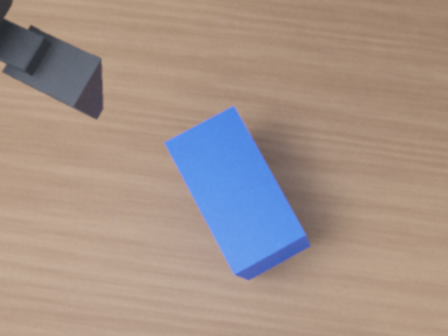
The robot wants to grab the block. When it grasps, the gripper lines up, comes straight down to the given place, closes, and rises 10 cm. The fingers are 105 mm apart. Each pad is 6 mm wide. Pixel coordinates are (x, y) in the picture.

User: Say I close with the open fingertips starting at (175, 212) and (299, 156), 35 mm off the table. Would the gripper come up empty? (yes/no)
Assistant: no
